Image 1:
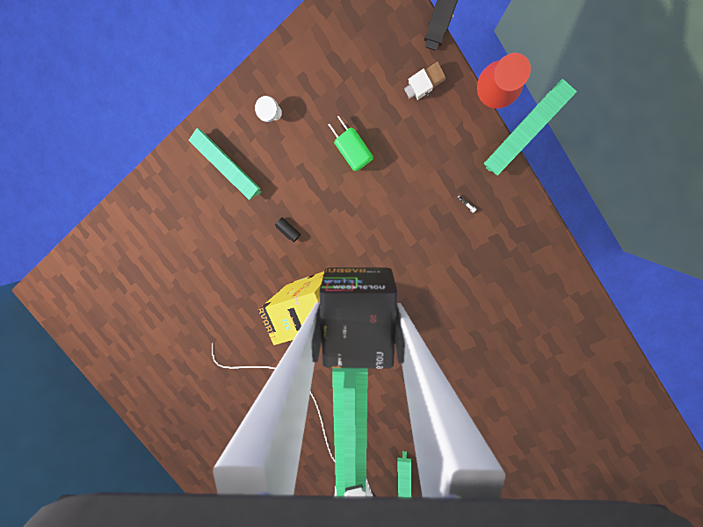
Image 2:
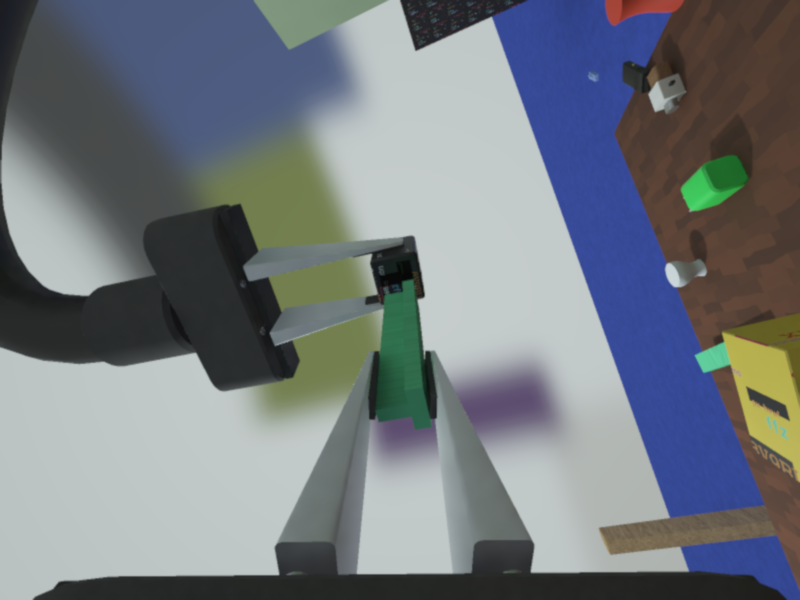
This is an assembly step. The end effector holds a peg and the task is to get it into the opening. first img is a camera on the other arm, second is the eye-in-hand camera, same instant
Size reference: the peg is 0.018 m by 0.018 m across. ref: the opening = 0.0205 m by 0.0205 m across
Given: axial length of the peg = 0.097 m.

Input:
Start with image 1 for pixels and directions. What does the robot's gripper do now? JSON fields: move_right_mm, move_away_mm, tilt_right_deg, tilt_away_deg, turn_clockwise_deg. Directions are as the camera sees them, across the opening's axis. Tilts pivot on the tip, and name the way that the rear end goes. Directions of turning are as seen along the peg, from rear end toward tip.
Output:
{"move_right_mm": 5.6, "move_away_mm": -1.6, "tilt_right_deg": 0, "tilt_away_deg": 0, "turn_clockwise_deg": 1}
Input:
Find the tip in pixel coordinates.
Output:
(349, 375)
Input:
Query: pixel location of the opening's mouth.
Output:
(361, 351)
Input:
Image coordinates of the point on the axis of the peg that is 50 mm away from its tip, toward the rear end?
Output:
(350, 450)
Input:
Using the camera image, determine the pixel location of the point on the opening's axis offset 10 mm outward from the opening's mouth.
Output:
(361, 368)
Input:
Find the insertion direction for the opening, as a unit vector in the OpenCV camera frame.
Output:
[0.00, -0.94, -0.35]
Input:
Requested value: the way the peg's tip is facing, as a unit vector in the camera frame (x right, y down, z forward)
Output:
[0.00, -0.94, -0.35]
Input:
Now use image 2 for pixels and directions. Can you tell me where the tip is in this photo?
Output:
(401, 296)
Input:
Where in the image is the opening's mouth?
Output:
(396, 278)
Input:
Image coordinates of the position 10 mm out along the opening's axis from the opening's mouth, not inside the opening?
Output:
(396, 284)
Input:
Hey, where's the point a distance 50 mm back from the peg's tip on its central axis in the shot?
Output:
(401, 341)
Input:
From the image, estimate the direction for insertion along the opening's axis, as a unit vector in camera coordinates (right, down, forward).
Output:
[0.00, -0.42, 0.91]
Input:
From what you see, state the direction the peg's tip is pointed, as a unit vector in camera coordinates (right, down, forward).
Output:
[0.00, -0.42, 0.91]
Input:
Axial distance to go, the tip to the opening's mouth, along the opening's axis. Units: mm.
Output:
16 mm
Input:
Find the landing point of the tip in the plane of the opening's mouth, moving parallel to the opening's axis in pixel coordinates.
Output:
(400, 286)
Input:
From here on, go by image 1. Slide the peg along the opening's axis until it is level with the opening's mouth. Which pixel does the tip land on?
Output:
(349, 349)
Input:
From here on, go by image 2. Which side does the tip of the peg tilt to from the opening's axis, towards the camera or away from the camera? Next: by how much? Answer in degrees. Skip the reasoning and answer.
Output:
0 degrees
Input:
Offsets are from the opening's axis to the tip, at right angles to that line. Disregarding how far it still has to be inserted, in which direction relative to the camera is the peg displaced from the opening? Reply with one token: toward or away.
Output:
away
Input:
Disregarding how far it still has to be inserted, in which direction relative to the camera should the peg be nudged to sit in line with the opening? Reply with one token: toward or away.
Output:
toward
